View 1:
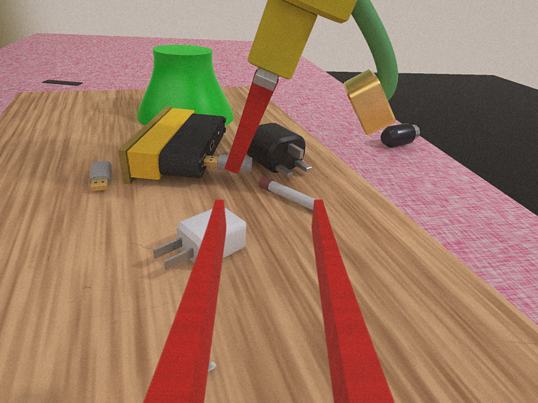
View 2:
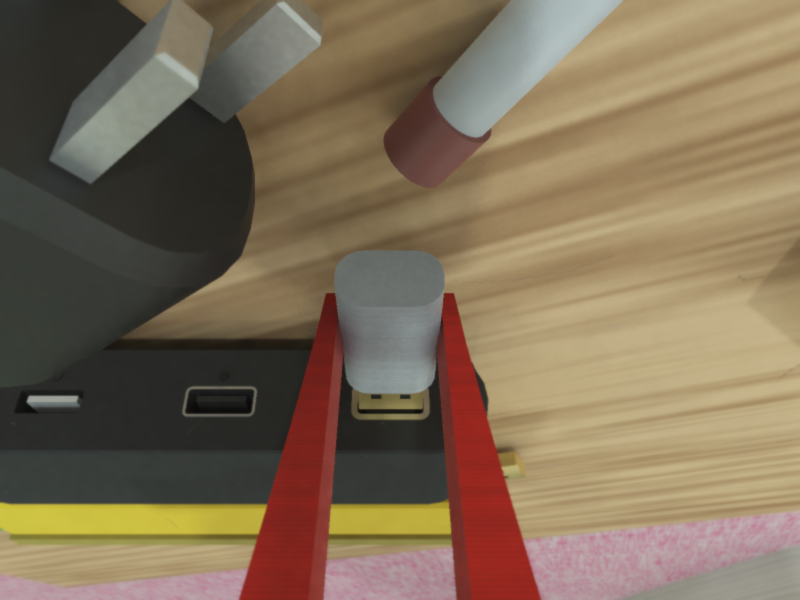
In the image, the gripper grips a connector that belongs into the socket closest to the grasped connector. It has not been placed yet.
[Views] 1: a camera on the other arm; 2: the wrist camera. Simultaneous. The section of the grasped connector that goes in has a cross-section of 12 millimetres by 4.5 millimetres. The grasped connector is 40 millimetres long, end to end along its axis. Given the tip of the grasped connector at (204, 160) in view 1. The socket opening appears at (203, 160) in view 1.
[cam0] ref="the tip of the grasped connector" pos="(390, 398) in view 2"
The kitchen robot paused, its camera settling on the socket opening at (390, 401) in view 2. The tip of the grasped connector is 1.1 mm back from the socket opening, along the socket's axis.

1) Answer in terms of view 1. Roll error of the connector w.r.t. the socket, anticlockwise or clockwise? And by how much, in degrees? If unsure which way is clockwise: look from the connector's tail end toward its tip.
0.0°

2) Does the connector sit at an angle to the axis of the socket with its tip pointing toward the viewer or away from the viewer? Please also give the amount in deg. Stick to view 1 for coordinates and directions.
Toward, 0.4°

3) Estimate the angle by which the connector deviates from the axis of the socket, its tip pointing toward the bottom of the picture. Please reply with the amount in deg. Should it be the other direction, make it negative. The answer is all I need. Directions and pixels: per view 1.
-0.1
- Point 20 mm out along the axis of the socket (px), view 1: (227, 162)
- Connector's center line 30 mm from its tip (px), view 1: (239, 163)
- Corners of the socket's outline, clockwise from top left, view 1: (205, 154), (205, 159), (202, 166), (201, 160)
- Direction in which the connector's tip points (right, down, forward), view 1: [-0.99, -0.10, 0.03]
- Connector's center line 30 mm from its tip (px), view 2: (389, 314)
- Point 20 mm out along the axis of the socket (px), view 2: (390, 350)
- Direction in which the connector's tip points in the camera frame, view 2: [0.01, 0.56, 0.83]
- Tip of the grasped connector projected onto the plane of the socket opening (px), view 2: (390, 401)
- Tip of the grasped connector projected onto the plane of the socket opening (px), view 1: (203, 160)
